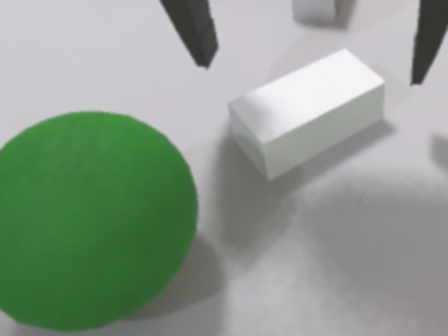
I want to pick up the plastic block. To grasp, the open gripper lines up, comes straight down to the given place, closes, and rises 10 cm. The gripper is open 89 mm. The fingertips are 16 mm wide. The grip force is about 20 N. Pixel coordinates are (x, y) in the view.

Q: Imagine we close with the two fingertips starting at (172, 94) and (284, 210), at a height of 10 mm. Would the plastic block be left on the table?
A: Yes.
